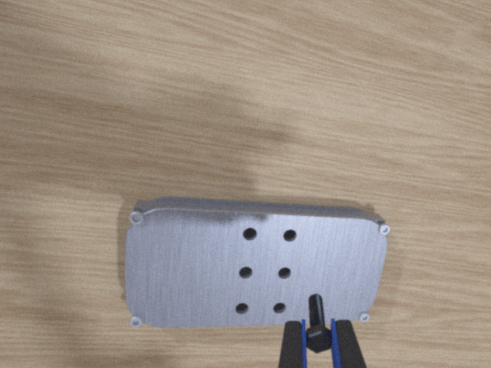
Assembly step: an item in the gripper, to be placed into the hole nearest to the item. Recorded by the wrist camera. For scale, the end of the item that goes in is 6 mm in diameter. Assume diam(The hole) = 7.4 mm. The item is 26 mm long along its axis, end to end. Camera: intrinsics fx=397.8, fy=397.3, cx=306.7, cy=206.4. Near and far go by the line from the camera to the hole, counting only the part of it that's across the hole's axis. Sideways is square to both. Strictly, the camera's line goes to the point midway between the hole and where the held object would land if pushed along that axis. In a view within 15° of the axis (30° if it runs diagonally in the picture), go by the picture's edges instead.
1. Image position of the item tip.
(315, 299)
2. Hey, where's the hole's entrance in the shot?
(290, 235)
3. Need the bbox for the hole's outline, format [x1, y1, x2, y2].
[283, 229, 296, 241]
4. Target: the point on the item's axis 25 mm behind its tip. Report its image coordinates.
(318, 342)
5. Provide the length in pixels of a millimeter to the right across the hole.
1.9
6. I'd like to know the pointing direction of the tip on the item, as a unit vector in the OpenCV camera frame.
[-0.03, -0.41, 0.91]
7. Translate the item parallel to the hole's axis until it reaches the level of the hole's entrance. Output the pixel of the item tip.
(289, 241)
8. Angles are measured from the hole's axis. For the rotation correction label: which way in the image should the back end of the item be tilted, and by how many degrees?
Right, 12°
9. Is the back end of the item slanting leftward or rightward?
It slants leftward.
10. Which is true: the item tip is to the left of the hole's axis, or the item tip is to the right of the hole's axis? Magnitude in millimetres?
left, 1.4 mm
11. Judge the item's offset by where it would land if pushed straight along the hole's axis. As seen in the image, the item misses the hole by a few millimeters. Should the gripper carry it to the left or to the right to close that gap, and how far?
To the right, 1.4 mm
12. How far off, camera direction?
3.3 mm too far from the camera.
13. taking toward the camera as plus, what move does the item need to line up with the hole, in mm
+3.3 mm
